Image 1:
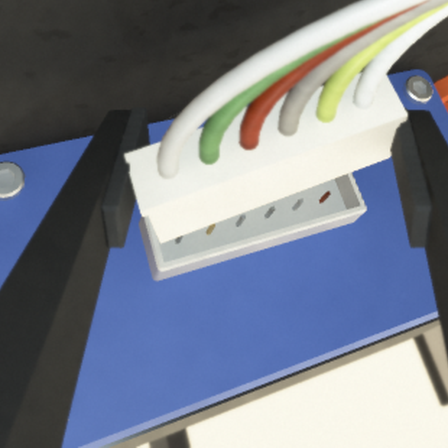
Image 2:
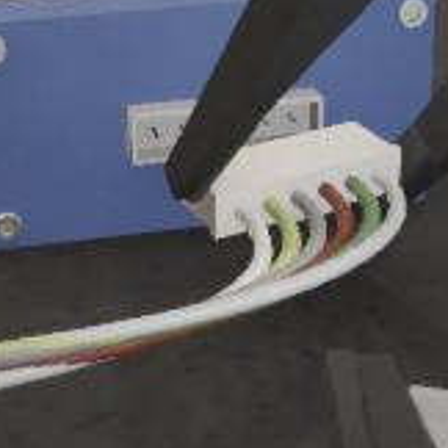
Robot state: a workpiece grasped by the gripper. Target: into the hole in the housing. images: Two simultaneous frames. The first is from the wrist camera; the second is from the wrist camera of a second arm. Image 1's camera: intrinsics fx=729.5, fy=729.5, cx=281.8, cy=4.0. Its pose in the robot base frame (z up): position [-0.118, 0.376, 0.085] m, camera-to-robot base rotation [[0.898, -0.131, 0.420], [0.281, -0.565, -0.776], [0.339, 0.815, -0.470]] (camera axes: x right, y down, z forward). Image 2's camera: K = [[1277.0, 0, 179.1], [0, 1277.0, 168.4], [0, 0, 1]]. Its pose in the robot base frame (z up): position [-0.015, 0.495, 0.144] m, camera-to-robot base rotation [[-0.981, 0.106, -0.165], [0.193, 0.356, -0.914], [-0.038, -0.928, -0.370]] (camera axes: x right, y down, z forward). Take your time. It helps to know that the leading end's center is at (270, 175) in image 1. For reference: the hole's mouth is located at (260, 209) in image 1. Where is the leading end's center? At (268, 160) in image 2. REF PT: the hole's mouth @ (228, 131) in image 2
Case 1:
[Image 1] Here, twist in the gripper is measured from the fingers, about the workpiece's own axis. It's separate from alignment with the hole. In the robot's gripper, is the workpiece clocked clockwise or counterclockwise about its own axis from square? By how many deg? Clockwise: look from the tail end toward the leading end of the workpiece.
21° counterclockwise

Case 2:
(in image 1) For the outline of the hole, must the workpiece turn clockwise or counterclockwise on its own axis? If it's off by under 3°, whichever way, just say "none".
none

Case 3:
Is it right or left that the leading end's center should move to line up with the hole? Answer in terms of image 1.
Right

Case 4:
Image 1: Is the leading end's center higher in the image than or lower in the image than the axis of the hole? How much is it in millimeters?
2 mm lower

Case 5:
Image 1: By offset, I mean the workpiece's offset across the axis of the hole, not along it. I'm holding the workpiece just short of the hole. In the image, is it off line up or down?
down

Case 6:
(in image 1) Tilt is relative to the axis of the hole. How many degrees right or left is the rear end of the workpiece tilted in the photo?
16° left.

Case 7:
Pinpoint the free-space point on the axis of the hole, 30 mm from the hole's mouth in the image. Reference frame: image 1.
(311, 141)

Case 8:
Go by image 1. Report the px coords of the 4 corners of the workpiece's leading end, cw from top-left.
(146, 194), (368, 114), (389, 158), (160, 244)

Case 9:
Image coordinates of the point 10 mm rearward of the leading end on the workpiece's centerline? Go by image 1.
(269, 150)

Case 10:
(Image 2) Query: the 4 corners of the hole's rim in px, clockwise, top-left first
(134, 120), (318, 102), (318, 141), (137, 160)

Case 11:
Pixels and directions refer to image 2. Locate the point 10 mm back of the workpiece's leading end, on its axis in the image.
(295, 180)

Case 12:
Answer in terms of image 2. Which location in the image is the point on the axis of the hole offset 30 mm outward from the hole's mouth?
(264, 183)

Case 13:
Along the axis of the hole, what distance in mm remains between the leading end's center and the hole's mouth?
19 mm

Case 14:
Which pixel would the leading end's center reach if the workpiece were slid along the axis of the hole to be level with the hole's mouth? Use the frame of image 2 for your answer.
(245, 128)

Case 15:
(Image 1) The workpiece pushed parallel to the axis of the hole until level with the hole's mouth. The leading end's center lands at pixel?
(242, 215)

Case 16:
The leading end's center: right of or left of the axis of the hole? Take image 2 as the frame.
Right

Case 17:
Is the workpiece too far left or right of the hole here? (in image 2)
right
